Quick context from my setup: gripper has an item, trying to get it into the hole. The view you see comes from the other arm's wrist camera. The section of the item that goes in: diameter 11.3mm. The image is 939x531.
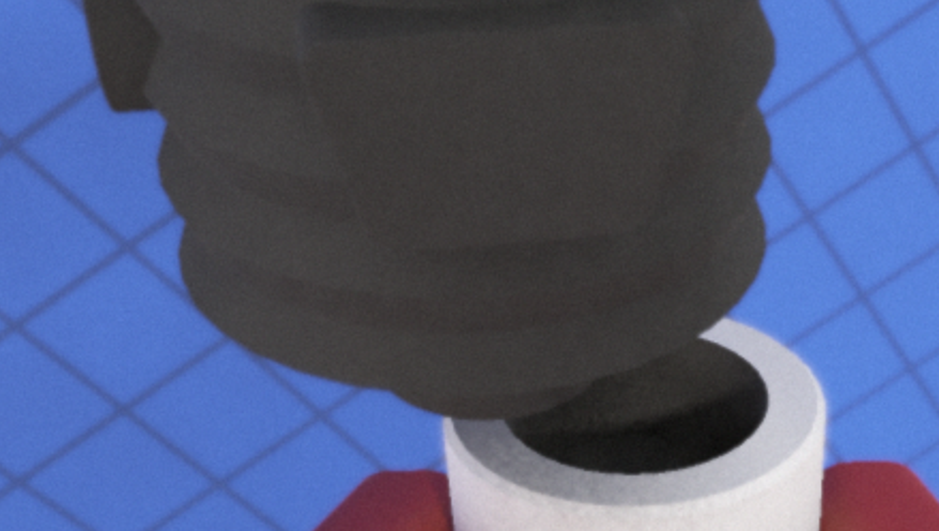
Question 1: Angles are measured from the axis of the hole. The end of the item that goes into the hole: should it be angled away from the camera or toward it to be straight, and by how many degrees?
Toward the camera, 3°
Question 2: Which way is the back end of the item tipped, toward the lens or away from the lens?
Toward the lens
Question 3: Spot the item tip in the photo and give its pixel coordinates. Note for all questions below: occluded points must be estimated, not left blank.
(491, 351)
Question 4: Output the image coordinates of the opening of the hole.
(635, 397)
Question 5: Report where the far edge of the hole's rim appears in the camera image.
(627, 329)
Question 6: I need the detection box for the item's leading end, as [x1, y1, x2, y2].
[373, 289, 606, 420]
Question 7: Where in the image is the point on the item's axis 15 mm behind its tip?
(466, 44)
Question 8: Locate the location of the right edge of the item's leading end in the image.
(606, 347)
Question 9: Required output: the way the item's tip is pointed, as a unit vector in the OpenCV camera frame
[-0.06, 0.77, 0.64]
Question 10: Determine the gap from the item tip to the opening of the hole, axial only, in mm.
2.8 mm
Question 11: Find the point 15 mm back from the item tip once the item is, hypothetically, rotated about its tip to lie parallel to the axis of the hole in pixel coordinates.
(462, 36)
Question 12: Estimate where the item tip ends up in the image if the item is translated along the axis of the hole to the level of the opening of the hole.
(495, 402)
